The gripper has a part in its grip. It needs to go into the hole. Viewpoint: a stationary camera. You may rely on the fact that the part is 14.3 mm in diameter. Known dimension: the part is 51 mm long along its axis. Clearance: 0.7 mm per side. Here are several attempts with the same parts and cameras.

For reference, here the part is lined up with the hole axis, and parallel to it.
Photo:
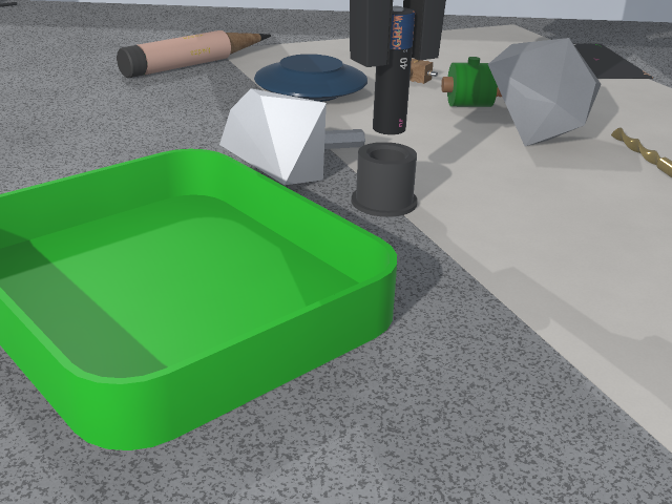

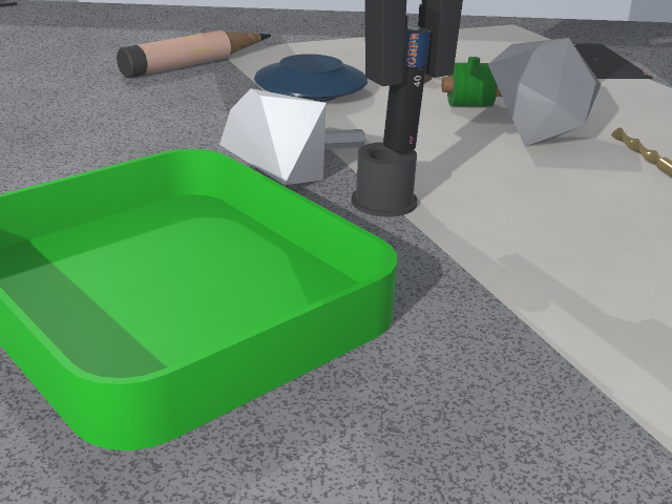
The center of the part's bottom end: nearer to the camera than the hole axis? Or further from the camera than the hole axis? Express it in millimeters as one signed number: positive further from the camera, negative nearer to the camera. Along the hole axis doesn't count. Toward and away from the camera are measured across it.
1.1
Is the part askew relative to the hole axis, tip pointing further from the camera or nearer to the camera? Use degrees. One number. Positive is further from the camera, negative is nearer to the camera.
-3
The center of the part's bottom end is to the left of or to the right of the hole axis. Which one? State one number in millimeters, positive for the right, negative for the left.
4.9
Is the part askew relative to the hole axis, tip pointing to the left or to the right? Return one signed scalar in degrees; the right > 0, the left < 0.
-2
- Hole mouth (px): (387, 152)
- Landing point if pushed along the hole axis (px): (398, 152)

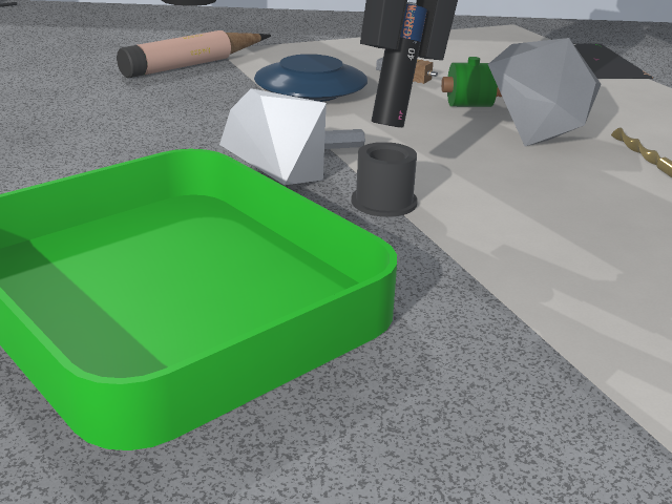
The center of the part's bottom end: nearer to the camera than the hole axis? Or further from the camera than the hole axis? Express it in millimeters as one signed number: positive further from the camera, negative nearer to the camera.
2.1
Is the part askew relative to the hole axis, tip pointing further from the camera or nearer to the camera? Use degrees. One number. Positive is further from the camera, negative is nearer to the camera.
-18
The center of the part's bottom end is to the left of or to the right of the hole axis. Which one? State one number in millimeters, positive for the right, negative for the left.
-0.9
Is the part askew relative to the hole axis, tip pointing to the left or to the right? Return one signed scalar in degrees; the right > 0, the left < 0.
-7
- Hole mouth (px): (387, 152)
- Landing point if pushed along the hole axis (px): (385, 151)

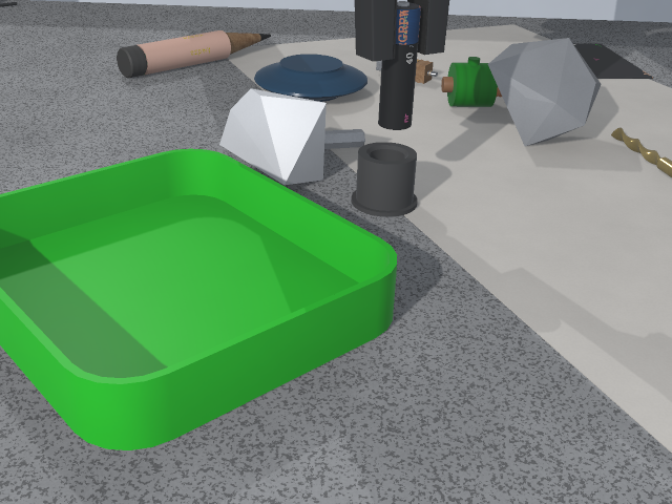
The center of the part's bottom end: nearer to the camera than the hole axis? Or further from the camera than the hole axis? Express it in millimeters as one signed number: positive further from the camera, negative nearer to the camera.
1.3
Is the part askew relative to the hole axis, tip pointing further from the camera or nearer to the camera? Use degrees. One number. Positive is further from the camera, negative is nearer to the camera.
0
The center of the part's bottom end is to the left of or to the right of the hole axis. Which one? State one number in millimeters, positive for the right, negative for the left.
2.2
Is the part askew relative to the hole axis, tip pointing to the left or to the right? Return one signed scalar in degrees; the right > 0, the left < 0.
0
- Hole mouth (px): (387, 152)
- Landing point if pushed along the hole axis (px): (392, 152)
